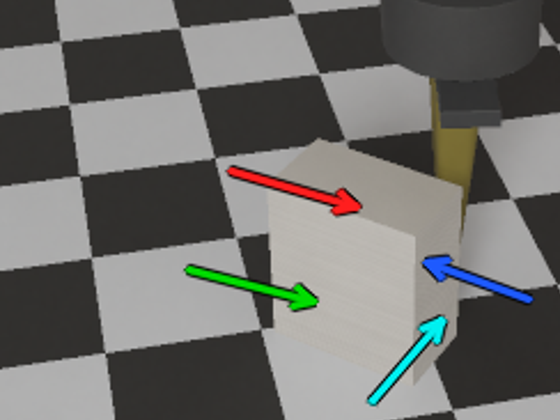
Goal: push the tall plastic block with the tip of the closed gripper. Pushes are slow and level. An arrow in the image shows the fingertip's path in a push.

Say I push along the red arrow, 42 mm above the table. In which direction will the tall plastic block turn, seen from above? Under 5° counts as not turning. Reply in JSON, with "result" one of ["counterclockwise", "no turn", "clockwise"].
{"result": "clockwise"}
